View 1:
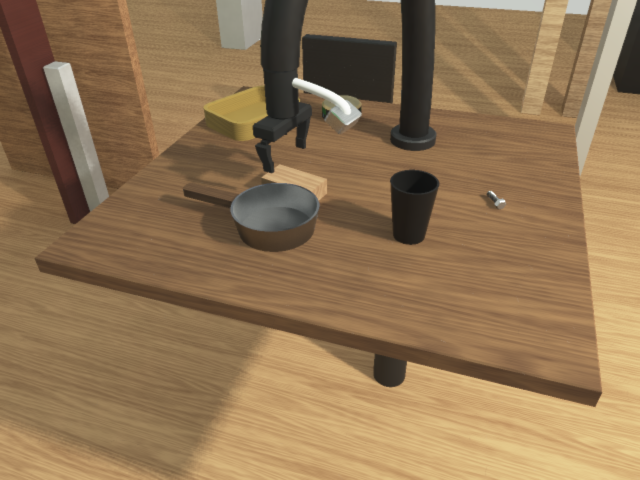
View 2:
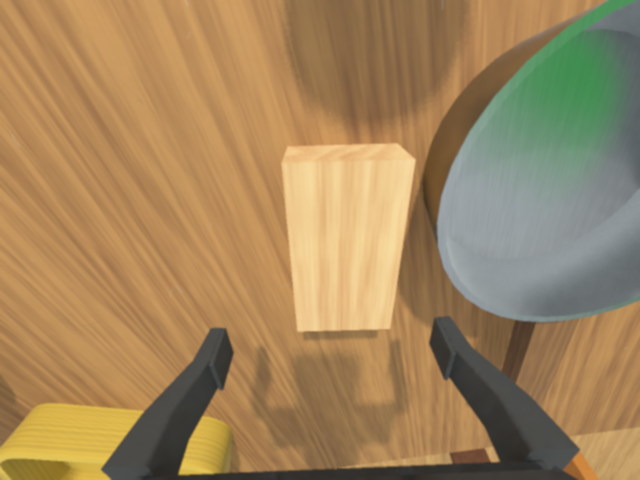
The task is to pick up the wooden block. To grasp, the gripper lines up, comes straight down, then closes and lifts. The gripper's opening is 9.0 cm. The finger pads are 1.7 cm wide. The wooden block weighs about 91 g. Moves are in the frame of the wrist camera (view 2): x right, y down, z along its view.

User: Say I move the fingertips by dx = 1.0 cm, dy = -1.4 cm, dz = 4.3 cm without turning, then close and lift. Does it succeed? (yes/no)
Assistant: yes
